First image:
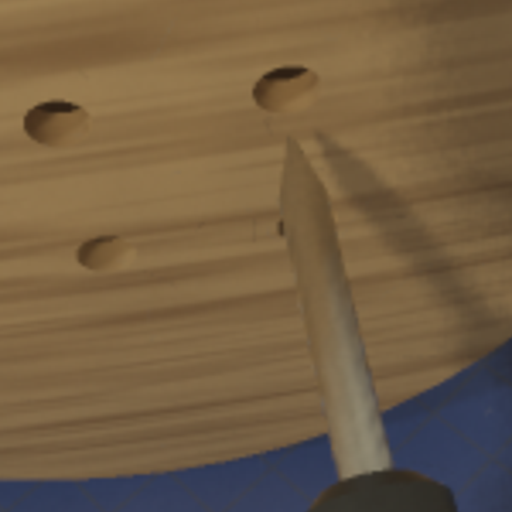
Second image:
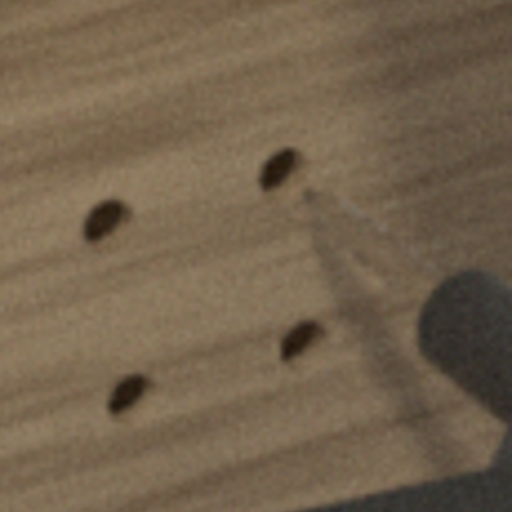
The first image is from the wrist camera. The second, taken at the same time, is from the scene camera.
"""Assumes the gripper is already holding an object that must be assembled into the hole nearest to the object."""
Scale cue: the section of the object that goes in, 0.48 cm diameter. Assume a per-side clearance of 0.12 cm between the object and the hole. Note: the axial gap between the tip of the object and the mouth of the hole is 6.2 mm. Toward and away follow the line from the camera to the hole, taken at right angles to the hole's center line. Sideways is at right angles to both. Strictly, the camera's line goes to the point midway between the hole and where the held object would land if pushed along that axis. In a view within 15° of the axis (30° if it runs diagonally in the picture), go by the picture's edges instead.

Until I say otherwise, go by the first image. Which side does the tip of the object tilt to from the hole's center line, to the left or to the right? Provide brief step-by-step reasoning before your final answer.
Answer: Tip at (290, 137)
30 mm back along its center line: (352, 415)
If it were straight, that would be at (341, 407)
The difference has a component of 9.6 px to the right
At about 11.77 px/mm, that's 9.6 / 11.77 = 0.8 mm
Its tail end leans asin(0.8 / 30) = 2° that way, so its tip points to the left
Answer: Left
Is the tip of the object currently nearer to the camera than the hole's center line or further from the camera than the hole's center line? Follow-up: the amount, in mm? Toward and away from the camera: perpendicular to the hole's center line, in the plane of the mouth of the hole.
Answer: 0.0 mm
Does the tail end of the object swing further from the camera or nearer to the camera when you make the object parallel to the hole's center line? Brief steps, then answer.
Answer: If it were straight, the object would be seen about 51° from end-on
It's seen about 55° from end-on
Its tail end leans 55 - 51 = 4° further from the camera, so its tip points nearer to the camera
Answer: Nearer
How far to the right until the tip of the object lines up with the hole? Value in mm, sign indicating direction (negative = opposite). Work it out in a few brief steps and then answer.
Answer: Tip at (290, 137), hole at (287, 90)
Gap along the axis ≈ 6.2 mm
Pushed straight in, it lands at (282, 91)
Its miss has a component of 5.2 px to the left
Scale that way ≈ 9.78 px/mm
Offset = 5.2 / 9.78 = 0.5 mm
Answer: 0.5
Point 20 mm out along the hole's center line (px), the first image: (316, 251)
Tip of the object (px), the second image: (303, 192)
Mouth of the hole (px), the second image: (285, 174)
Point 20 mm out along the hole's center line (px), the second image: (358, 228)
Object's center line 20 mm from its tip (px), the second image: (383, 255)
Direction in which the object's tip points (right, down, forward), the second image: [-0.47, -0.45, 0.76]
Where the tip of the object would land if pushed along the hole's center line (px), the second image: (281, 176)
